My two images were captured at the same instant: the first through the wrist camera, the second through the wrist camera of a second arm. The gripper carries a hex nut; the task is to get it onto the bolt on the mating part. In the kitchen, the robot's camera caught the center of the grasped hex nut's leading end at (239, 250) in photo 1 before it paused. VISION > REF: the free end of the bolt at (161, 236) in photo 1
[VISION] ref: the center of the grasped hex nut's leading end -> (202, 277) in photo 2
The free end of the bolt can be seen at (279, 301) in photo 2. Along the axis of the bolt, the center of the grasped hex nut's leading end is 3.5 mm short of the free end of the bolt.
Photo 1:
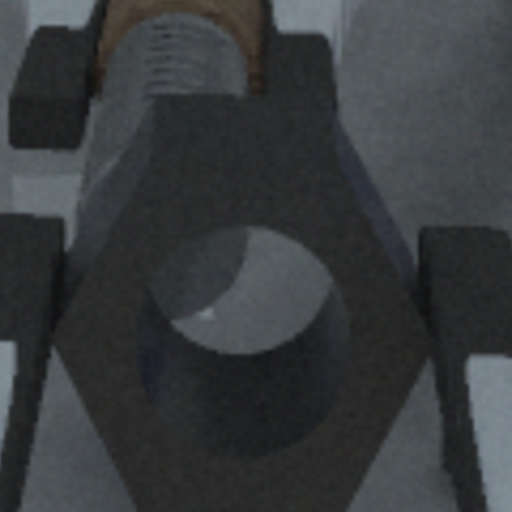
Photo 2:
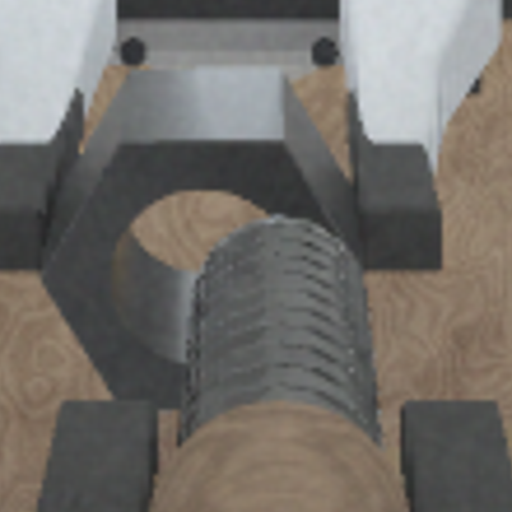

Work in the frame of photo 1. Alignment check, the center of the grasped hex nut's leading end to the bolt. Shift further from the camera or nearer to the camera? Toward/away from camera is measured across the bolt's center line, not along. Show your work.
Photo 1: leading end at (239, 250), bolt at (161, 236)
Photo 2: leading end at (202, 277), bolt at (279, 301)
Let g be the gap along the axis, d the offset away from photo 1's camera, and s the offset to the right in photo 1
s ≈ 8.7 mm
In photo 1 it looks 0.4 mm out along the axis: 0.5 g + 0.87 d - 0.04 s = 0.4
In photo 2 it looks 2.3 mm out along the axis: 0.49 g - 0.87 d - 0.04 s = 2.3
Solving: g = 3.4 mm, d = -1.1 mm
So: Further

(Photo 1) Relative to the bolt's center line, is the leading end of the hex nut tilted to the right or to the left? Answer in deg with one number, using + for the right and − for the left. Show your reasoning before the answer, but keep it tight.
Leading end at (239, 250)
10 mm back along its center line: (241, 301)
If it were straight, that would be at (239, 309)
The difference has a component of 2.0 px to the right
At about 9.96 px/mm, that's 2.0 / 9.96 = 0.2 mm
Its tail end leans asin(0.2 / 10) = 1° that way, so its leading end points to the left
So: -1

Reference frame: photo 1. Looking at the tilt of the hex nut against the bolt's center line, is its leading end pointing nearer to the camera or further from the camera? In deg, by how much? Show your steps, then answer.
If it were straight, the hex nut would be seen about 30° from end-on
It's seen about 26° from end-on
Its tail end leans 30 - 26 = 4° nearer to the camera, so its leading end points further from the camera
So: Further, 4°
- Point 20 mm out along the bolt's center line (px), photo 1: (147, 357)
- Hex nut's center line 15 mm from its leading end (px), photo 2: (205, 202)
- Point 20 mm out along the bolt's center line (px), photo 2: (279, 211)
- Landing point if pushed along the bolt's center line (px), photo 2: (200, 294)
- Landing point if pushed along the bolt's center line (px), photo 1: (240, 231)
